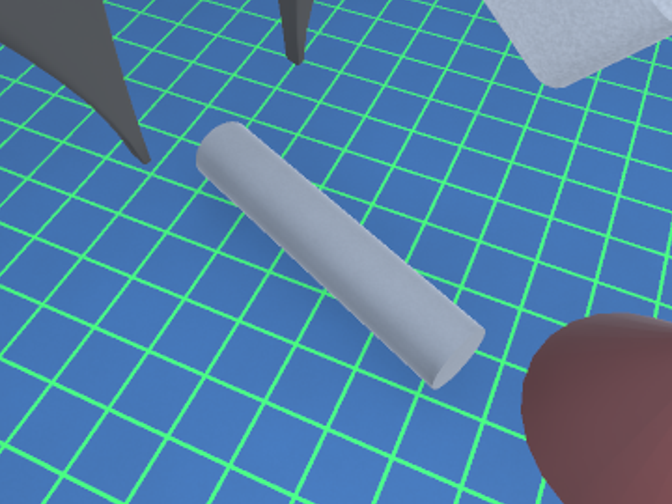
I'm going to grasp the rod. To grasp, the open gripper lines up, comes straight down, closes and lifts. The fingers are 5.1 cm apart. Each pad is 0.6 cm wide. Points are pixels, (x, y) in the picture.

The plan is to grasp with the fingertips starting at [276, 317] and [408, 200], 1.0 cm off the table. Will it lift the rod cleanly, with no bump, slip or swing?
Yes
